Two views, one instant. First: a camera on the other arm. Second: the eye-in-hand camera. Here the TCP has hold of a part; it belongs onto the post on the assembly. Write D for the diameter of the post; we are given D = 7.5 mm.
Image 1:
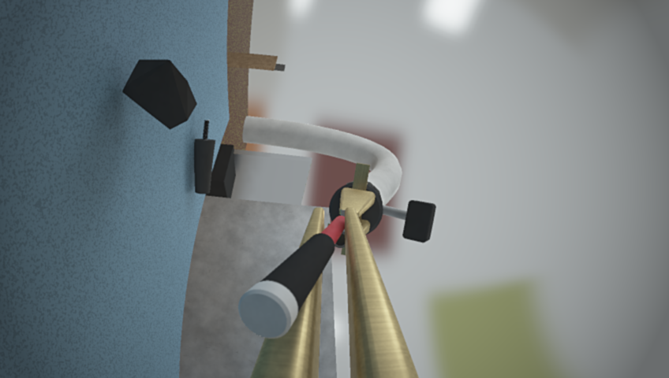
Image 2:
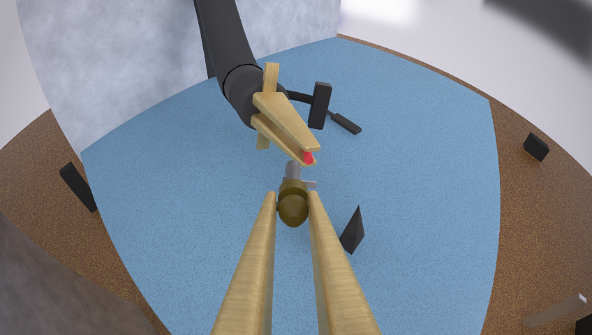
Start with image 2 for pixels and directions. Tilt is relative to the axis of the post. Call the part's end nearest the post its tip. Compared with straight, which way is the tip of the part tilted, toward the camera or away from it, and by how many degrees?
Toward the camera, 3°
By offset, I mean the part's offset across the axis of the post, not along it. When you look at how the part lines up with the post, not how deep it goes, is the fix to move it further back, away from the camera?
Yes
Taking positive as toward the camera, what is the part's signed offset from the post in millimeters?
+1.6 mm
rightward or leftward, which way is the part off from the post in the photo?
leftward
